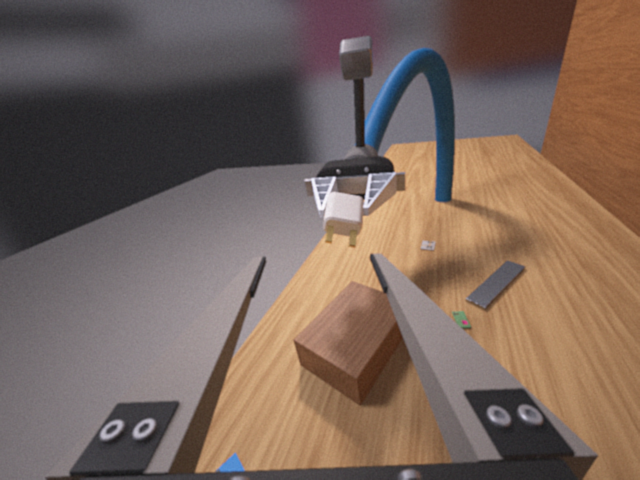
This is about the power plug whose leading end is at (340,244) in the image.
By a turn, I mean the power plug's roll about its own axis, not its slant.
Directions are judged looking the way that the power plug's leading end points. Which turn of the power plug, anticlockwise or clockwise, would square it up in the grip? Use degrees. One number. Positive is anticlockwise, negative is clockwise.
-19
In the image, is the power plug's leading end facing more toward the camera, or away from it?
toward
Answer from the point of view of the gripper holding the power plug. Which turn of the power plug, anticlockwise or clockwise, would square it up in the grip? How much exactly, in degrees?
19 degrees clockwise
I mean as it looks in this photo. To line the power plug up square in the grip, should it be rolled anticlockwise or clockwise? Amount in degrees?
19 degrees anticlockwise
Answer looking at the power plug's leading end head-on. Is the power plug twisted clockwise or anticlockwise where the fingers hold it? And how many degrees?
19 degrees clockwise
